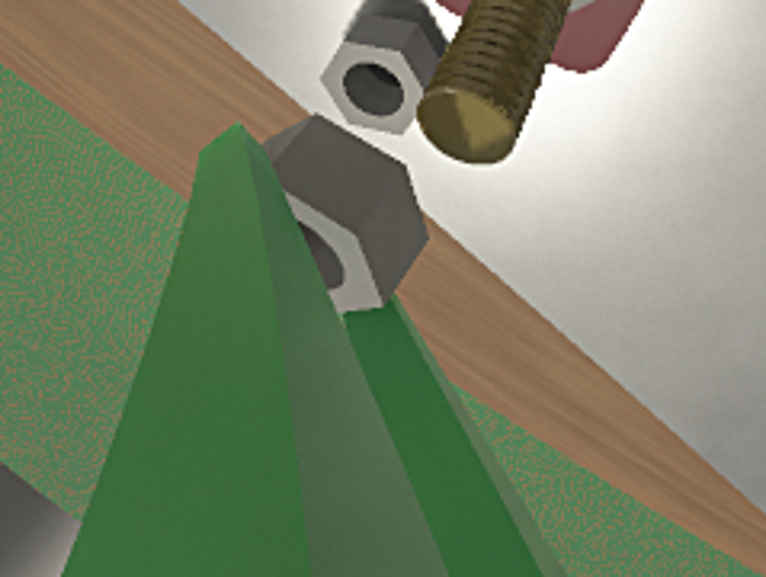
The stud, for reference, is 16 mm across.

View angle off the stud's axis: 51.6 degrees
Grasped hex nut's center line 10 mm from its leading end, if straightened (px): [316, 237]
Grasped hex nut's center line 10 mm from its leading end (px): [310, 233]
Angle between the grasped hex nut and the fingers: 50.0 degrees
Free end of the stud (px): [463, 130]

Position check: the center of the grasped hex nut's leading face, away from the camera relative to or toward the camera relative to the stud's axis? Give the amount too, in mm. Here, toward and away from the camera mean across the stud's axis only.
Away, 13.3 mm
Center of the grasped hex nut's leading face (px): [347, 186]
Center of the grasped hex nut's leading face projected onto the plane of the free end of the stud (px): [373, 142]
